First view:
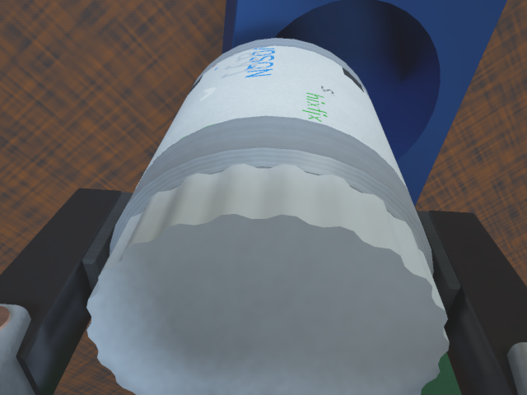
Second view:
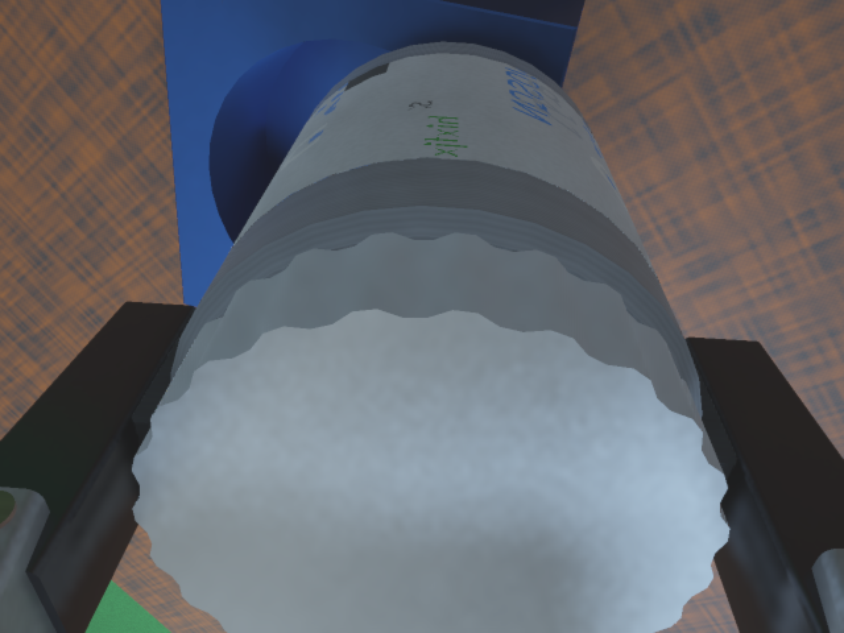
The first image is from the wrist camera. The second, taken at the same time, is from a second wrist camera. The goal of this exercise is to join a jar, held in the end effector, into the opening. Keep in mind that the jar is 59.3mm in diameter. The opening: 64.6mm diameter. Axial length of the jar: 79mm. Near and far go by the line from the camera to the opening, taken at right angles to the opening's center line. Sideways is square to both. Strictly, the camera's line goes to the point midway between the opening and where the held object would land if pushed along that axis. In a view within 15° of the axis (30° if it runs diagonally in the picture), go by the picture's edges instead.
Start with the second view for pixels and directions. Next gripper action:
Swing the jar's back end 11 degrees to the left and 2 degrees toward the top of the picture, pivoting on its leading end. Shift the jar 22.5 mm to the left and 5.1 mm toward the bottom of the picture. Then guide it straight in.

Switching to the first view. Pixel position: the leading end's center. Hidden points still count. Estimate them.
(277, 134)

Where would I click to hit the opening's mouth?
(342, 106)

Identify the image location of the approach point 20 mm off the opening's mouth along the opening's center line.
(362, 135)

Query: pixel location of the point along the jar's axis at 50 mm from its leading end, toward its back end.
(270, 237)

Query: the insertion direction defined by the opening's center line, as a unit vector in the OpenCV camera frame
[-0.13, -0.60, 0.79]

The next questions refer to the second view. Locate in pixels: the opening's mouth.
(347, 200)

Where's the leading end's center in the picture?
(445, 200)

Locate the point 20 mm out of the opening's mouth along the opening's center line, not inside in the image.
(312, 241)

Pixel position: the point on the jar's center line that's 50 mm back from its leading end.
(434, 363)

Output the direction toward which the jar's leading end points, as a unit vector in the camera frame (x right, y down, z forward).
[0.06, -0.57, 0.82]

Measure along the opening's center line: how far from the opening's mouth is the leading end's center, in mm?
6.6 mm

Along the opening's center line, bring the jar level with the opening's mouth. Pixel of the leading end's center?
(452, 188)

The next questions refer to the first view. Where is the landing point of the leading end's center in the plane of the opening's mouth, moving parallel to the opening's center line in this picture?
(274, 124)
